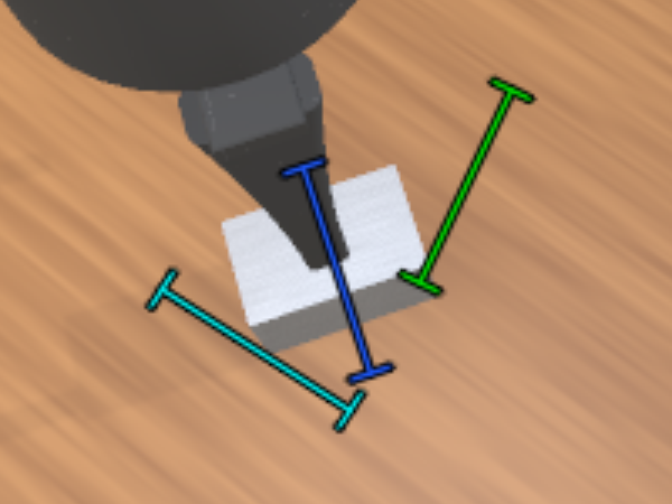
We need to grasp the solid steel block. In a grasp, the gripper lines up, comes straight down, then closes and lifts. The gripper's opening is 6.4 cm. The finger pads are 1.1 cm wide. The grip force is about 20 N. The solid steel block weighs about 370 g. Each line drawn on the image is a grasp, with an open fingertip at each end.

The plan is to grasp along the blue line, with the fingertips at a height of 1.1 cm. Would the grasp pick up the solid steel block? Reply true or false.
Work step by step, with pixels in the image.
Open fingertips: [303, 167] and [370, 373]
Way in: clear.
The fingers overlap it by 2.1 cm from their tips.
Width at the pads: 3.0 cm
Once gripped, the pads press on it head-on.
Weight: about 370 g
Center of mass: [331, 260], 0.1 cm horizontally from the middle of where it's gripped
The pads can hold that.
Answer: true
